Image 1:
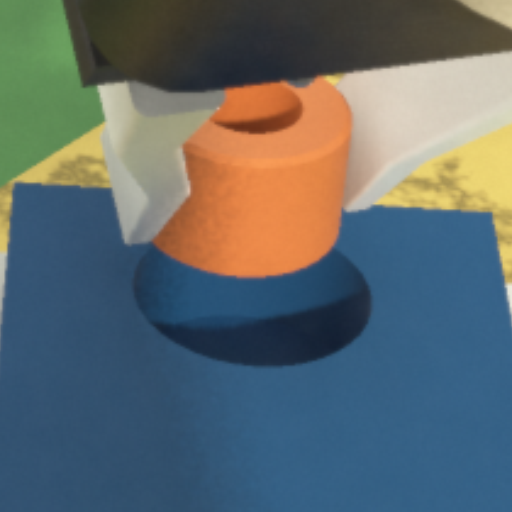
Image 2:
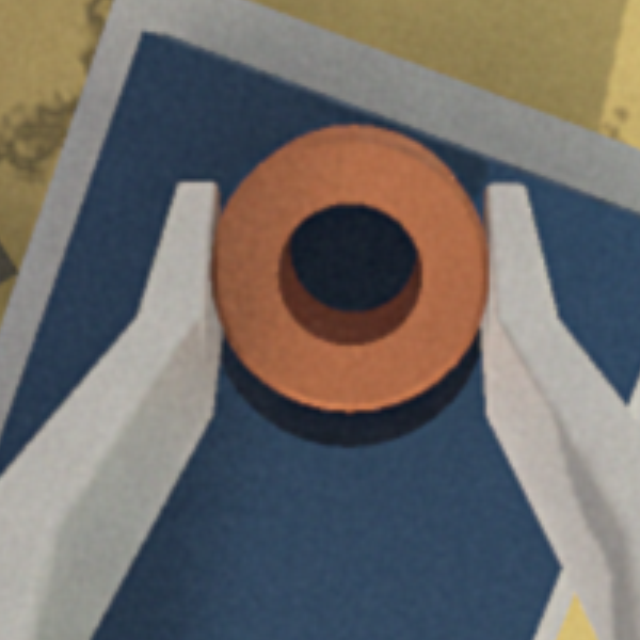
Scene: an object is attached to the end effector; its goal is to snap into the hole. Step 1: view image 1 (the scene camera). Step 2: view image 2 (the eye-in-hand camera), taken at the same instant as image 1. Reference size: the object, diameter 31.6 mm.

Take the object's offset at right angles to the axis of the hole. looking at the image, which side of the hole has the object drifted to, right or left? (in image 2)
right

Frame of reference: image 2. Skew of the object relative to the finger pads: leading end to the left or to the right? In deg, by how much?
0 deg

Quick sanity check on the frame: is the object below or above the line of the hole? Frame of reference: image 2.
Above

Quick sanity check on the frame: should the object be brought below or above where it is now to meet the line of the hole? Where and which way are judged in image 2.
Below
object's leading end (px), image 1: (238, 216)
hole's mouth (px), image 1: (252, 291)
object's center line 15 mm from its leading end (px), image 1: (246, 134)
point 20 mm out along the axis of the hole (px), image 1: (264, 182)
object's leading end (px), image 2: (353, 249)
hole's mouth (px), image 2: (349, 313)
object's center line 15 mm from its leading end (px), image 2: (351, 267)
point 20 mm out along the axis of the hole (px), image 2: (345, 344)
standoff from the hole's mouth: 7.4 mm
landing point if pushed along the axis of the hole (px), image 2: (354, 242)
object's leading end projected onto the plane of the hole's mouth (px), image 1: (233, 254)

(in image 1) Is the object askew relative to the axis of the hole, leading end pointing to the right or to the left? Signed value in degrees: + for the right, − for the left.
0
